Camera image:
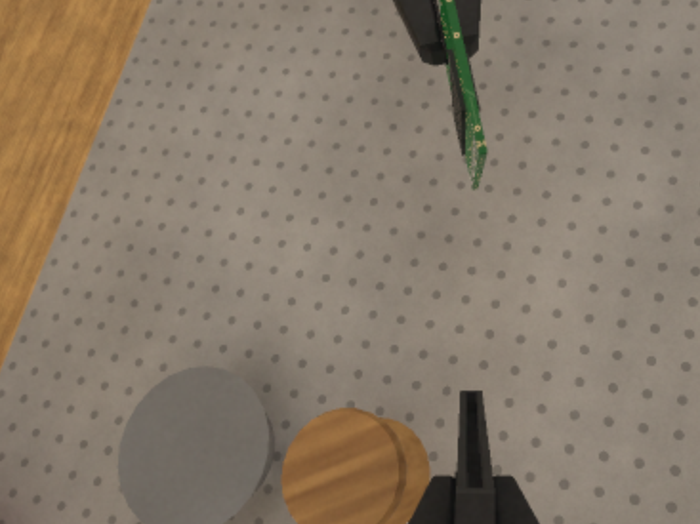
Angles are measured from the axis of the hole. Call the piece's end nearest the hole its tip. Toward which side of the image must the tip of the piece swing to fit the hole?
Left
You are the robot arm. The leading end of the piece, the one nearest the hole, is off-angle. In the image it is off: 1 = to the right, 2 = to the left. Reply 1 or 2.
1
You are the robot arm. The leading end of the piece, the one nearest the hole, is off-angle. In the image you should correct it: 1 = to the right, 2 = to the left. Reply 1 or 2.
2
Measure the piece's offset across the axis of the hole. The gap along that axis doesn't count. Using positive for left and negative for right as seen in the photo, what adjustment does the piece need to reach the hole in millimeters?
+1 mm
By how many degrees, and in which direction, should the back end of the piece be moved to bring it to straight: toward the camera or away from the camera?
2°, away from the camera
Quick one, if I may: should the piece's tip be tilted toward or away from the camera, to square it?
Toward
